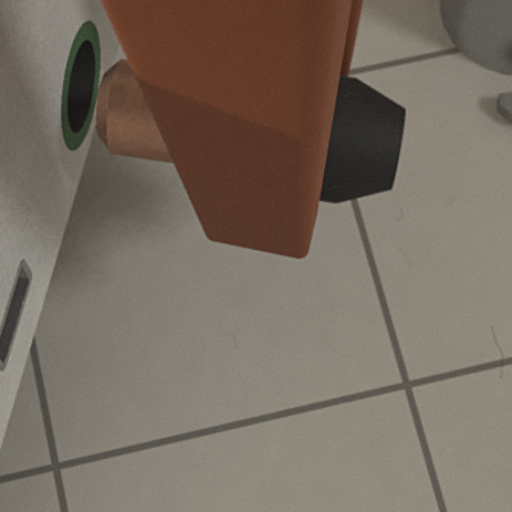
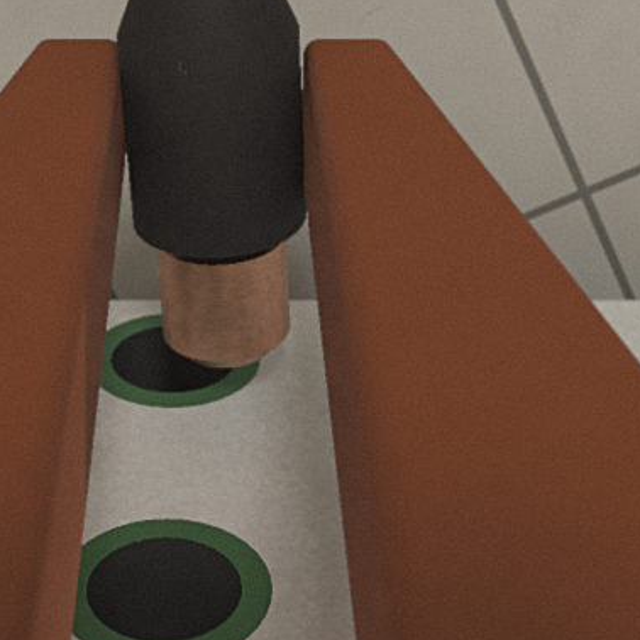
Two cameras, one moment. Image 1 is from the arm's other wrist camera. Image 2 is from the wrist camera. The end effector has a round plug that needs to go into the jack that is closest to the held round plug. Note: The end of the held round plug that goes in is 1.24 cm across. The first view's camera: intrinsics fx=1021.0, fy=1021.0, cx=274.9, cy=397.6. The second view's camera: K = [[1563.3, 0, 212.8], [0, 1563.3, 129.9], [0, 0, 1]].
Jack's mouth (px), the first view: (81, 86)
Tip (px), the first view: (103, 104)
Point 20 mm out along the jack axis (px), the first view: (219, 114)
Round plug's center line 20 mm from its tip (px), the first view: (251, 127)
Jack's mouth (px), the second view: (173, 358)
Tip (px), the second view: (227, 343)
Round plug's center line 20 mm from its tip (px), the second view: (215, 158)
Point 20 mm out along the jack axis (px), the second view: (171, 183)
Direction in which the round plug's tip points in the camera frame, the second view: [0.06, 0.91, 0.40]
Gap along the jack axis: 0.6 cm
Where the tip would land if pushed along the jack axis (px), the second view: (227, 392)
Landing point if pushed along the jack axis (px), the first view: (62, 96)
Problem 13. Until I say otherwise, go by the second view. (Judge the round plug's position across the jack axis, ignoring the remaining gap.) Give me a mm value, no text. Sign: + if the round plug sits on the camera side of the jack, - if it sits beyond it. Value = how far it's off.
6
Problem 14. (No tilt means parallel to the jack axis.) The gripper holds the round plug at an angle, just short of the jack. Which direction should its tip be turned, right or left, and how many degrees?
Left, 3 degrees
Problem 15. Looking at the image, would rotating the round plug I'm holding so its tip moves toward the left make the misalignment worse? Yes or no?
No
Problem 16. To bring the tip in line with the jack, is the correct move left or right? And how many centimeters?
0.5 cm left
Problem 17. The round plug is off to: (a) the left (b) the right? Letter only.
b
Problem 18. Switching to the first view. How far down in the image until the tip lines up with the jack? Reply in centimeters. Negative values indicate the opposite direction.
-0.2
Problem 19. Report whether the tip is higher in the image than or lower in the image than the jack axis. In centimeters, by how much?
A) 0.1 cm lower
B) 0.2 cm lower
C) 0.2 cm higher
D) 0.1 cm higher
B
